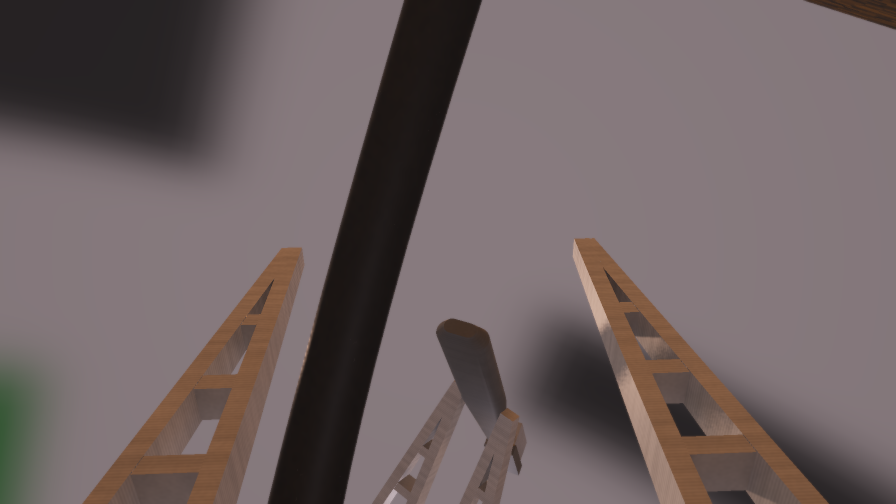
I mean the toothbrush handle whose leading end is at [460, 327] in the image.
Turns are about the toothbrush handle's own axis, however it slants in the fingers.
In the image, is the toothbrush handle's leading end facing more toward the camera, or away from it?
Toward
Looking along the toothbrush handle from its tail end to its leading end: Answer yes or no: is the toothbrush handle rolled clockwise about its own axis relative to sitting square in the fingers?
Yes
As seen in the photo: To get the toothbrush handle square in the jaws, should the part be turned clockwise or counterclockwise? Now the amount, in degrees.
Clockwise, 15.8°
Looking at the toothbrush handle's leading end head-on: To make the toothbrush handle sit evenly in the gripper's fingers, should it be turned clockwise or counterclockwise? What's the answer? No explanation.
Clockwise
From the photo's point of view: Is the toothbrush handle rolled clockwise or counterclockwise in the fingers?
Counterclockwise
